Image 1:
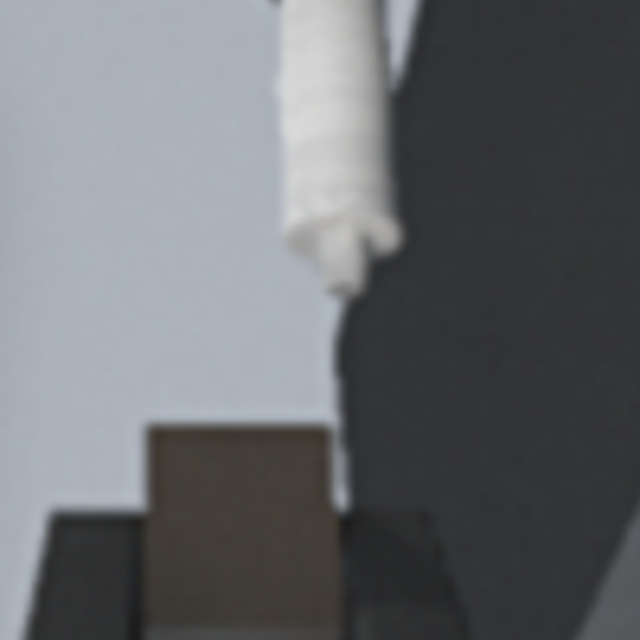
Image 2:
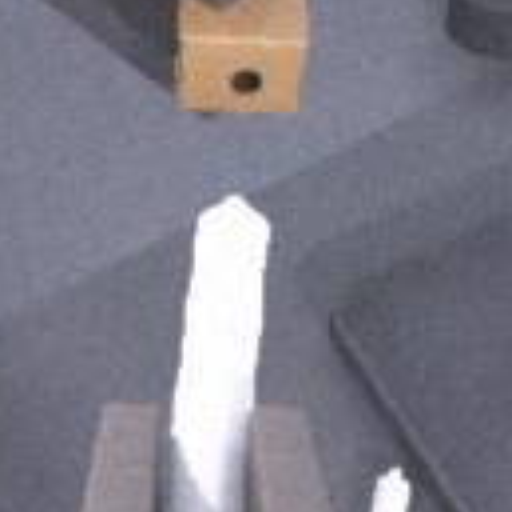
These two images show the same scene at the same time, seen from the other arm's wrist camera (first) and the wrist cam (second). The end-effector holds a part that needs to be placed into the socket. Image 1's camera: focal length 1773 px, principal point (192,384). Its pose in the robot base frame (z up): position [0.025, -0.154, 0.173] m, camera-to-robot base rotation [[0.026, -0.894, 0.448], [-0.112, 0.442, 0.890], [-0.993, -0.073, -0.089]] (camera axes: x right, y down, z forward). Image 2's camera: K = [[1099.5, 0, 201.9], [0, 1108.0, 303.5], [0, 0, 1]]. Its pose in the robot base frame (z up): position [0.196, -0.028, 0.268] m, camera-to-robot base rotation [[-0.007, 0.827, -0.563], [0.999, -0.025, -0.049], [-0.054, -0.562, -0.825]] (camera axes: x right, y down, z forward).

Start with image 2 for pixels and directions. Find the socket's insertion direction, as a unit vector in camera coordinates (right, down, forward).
[0.01, -0.81, 0.58]
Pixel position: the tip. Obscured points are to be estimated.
(235,204)
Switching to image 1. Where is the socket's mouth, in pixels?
(244,471)
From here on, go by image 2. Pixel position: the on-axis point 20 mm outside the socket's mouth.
(248,188)
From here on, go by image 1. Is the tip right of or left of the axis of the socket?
right
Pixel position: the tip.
(343,289)
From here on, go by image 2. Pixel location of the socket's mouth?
(246,82)
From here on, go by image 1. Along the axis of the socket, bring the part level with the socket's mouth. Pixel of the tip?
(351,466)
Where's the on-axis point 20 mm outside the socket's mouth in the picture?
(241,250)
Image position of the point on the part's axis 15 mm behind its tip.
(338,127)
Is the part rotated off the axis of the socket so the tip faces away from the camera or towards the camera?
away
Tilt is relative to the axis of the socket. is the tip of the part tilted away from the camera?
yes
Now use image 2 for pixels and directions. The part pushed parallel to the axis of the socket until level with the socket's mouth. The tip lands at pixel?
(234,123)
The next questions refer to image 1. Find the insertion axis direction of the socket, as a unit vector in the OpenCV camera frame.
[0.00, 0.90, -0.45]
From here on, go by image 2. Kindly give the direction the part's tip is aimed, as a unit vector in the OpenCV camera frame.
[0.10, -0.80, 0.59]
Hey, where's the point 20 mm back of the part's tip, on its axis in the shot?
(223,320)
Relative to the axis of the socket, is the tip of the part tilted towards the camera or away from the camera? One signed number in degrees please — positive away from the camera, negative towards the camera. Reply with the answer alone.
1
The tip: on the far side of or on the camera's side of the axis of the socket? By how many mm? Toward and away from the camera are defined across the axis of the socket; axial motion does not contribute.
8.1 mm to the far side
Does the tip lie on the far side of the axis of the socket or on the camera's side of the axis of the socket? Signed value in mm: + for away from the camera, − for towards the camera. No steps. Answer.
8.1
